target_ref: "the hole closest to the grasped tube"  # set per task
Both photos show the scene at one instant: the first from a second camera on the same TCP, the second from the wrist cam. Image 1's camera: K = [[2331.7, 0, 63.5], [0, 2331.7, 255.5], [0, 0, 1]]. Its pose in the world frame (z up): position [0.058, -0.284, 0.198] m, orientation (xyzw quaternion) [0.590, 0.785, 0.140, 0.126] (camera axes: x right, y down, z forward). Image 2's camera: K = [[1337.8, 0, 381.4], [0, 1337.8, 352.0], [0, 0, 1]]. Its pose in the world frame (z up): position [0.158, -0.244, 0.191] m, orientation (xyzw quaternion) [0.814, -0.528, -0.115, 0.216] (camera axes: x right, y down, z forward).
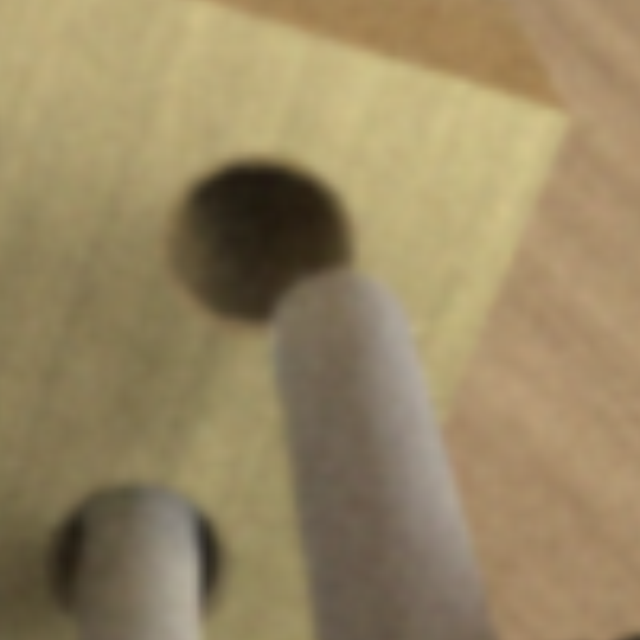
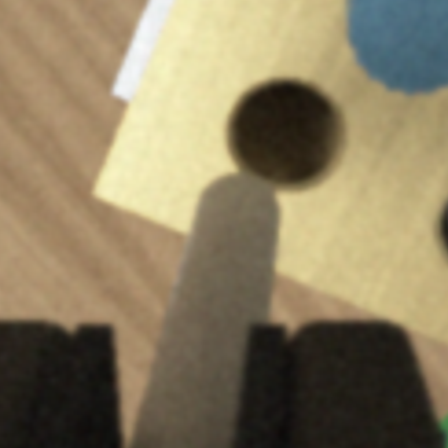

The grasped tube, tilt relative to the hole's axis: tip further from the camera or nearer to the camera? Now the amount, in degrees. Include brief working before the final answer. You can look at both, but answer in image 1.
If it were straight, the grasped tube would be seen about 24° from end-on
It's seen about 26° from end-on
Its back end leans 26 - 24 = 2° further from the camera, so its tip points nearer to the camera
Final answer: 2° nearer

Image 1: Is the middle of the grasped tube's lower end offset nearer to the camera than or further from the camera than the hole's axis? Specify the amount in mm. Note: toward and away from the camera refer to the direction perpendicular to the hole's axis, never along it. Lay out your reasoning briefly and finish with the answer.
Image 1: tip at x=337, y=327, hole at x=256, y=248
Image 2: tip at x=239, y=209, hole at x=286, y=136
Let g be the gap along the axis, d the offset away from image 1's camera, and s the offset to the right in image 1
s ≈ 4.4 mm
In image 1 it looks 5.4 mm out along the axis: 0.37 g + 0.93 d - 0.03 s = 5.4
In image 2 it looks 7.6 mm out along the axis: 0.33 g - 0.94 d + 0.12 s = 7.6
Solving: g = 18.0 mm, d = -1.2 mm
Final answer: 1.2 mm nearer

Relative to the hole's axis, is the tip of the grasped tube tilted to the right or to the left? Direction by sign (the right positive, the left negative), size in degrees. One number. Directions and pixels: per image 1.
-1

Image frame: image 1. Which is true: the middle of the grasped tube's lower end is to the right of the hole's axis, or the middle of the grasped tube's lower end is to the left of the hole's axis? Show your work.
Tip at x=337, y=327, hole at x=256, y=248
Gap along the axis ≈ 18.1 mm
Pushed straight in, it lands at x=317, y=221
Its miss has a component of 64.1 px to the right
Scale that way ≈ 14.7 px/mm
Offset = 64.1 / 14.7 = 4.4 mm
Final answer: Right
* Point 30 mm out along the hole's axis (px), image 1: x=280, y=441
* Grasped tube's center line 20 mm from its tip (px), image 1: x=372, y=487
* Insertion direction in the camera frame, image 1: [0.03, -0.37, 0.93]
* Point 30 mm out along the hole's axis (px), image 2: x=278, y=245
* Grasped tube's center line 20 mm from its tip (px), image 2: x=223, y=291
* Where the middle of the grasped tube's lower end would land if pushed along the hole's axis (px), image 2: x=247, y=148

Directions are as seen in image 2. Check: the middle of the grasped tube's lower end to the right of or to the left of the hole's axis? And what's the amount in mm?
4.1 mm left

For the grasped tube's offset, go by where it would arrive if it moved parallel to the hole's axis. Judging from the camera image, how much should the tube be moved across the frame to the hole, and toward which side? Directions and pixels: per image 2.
4.1 mm toward the right
